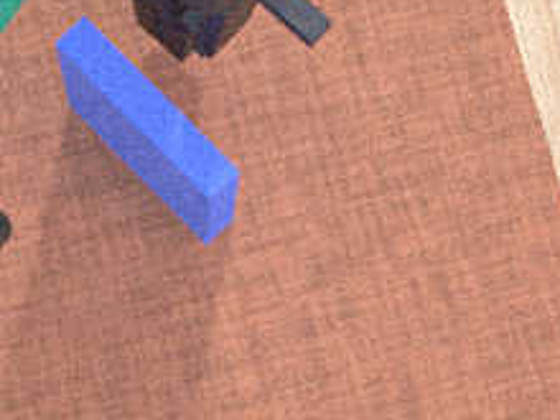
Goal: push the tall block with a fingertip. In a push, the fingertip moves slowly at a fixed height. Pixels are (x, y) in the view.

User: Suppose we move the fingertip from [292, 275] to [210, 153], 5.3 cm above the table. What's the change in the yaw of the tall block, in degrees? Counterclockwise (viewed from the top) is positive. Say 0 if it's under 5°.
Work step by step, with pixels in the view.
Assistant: In the view, it goes mostly up.
The center of mass is at [148, 136]. Projected to the push's height, it's at [148, 127].
The push's line passes right of the center of mass.
Pushing up, right of the center of mass, turns it counterclockwise.
Answer: 6
